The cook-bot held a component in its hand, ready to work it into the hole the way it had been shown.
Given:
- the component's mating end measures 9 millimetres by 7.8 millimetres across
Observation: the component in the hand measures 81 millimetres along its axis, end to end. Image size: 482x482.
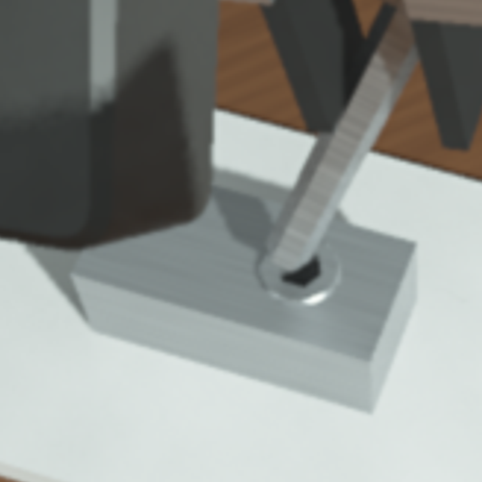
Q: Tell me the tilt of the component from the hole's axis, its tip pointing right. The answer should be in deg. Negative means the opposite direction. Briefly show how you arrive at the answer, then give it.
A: Tip at [286, 253]
50 mm back along its center line: [366, 97]
If it were straight, that would be at [263, 78]
The difference has a component of 100.1 px right
At about 6.09 px/mm, that's 100.1 / 6.09 = 16.4 mm
Its top leans asin(16.4 / 50) = 19° that way, so its tip points left
Answer: -19

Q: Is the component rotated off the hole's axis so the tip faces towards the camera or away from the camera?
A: away

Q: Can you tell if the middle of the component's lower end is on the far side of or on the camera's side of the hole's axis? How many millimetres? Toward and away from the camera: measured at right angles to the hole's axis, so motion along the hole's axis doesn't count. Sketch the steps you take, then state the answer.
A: Tip at [286, 253], hole at [300, 268]
Gap along the axis ≈ 6.3 mm
Pushed straight in, it lands at [289, 270]
Its miss has a component of 1.6 px towards the camera
Scale that way ≈ 4.22 px/mm
Offset = 1.6 / 4.22 = 0.4 mm
Answer: camera's side, 0.4 mm

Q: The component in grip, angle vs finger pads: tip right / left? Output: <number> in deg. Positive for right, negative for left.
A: -30
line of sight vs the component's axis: 35°
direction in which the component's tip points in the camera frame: [-0.35, 0.36, 0.87]
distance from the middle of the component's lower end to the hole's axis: 2.3 mm
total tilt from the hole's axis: 20°
